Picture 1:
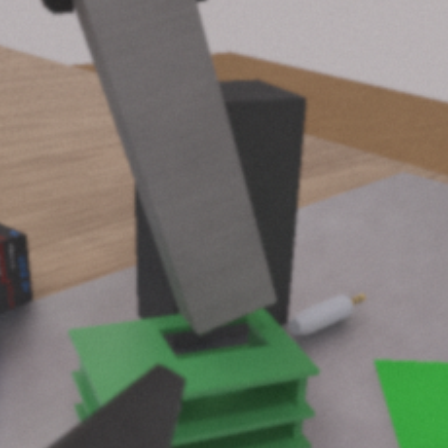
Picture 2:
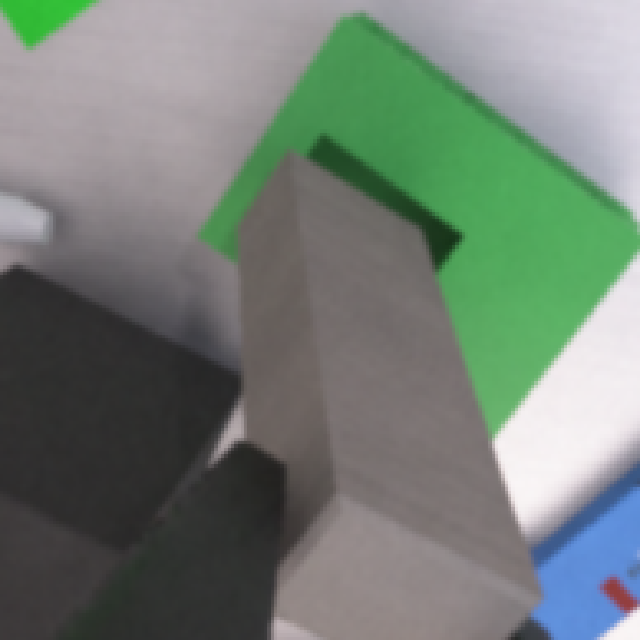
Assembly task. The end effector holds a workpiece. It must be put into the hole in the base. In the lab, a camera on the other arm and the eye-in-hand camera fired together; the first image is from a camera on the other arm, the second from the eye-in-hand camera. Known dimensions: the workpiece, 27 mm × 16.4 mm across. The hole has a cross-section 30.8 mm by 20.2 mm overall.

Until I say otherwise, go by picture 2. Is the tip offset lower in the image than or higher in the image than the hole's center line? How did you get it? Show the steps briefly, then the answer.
Tip at (329, 225), hole at (361, 230)
Gap along the axis ≈ 8.2 mm
Pushed straight in, it lands at (335, 217)
Its miss has a component of 12.9 px toward the top of the picture
Scale that way ≈ 5.63 px/mm
Offset = 12.9 / 5.63 = 2.3 mm
Answer: higher
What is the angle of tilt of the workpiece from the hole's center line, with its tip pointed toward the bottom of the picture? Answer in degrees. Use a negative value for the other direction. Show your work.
Tip at (329, 225)
50 mm back along its center line: (355, 364)
If it were straight, that would be at (280, 286)
The difference has a component of 79.9 px toward the bottom of the picture
At about 7.08 px/mm, that's 79.9 / 7.08 = 11.3 mm
Its back end leans asin(11.3 / 50) = 13° that way, so its tip points toward the top of the picture
Answer: -13
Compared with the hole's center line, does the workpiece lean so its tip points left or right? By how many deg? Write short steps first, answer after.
Tip at (329, 225)
50 mm back along its center line: (355, 364)
If it were straight, that would be at (280, 286)
The difference has a component of 70.5 px right
At about 7.19 px/mm, that's 70.5 / 7.19 = 9.8 mm
Its back end leans asin(9.8 / 50) = 11° that way, so its tip points left
Answer: 11° left
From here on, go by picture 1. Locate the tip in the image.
(229, 311)
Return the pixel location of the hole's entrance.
(214, 337)
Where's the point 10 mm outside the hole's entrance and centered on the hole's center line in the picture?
(215, 309)
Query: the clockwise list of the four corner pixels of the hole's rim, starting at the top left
(157, 329), (246, 317), (271, 345), (177, 359)
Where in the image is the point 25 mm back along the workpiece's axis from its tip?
(207, 240)
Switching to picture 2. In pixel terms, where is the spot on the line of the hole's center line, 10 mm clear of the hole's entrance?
(355, 240)
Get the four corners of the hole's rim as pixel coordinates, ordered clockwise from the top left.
(322, 132), (465, 235), (399, 325), (259, 225)
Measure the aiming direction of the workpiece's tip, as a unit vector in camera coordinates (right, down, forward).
[-0.13, -0.50, 0.86]
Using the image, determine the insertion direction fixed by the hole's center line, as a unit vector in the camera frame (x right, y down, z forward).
[0.07, -0.29, 0.95]
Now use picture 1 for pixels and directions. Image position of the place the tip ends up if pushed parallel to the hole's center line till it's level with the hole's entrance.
(228, 334)
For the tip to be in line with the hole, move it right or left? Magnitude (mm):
4.5 mm left
